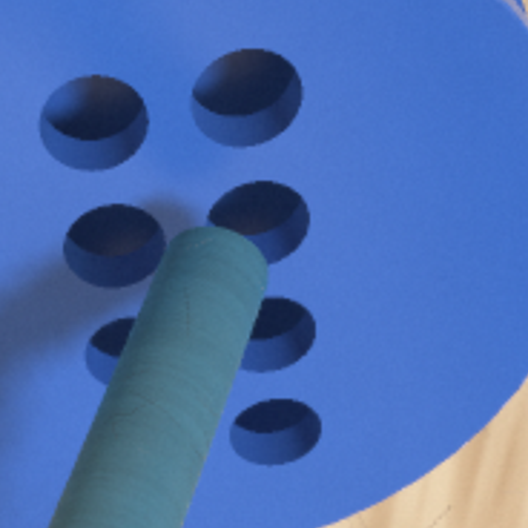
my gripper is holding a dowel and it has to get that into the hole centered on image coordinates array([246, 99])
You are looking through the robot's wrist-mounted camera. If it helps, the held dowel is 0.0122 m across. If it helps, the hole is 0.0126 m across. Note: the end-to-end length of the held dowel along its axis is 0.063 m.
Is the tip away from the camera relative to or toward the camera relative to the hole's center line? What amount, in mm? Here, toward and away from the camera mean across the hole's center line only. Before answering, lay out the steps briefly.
Tip at (215,269), hole at (246,99)
Gap along the axis ≈ 13.9 mm
Pushed straight in, it lands at (205,198)
Its miss has a component of 88.8 px away from the camera
Scale that way ≈ 7.35 px/mm
Offset = 88.8 / 7.35 = 12.1 mm
So: 12.1 mm away
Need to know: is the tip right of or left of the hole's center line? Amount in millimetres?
6.6 mm left
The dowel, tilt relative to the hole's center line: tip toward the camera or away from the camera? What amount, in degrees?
1° toward
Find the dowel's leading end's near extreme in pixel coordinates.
(207,226)
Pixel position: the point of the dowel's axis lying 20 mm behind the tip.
(167,392)
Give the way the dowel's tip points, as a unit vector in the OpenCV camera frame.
[0.34, -0.74, 0.58]
